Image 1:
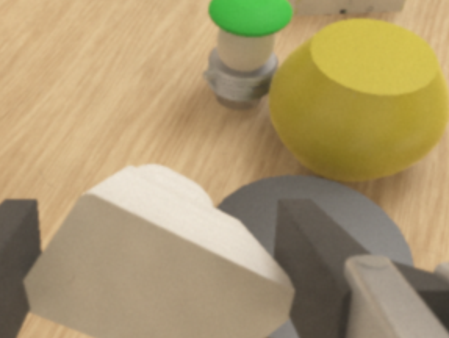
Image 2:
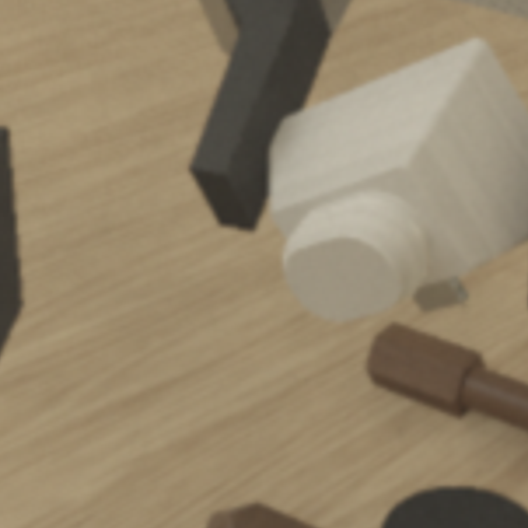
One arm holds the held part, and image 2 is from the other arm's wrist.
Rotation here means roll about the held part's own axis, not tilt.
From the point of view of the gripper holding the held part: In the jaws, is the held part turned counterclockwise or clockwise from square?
clockwise
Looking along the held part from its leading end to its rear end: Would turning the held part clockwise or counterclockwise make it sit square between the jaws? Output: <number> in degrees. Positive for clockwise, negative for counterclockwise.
31.2
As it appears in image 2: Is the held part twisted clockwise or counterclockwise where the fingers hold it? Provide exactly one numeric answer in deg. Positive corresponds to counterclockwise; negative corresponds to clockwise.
31.2
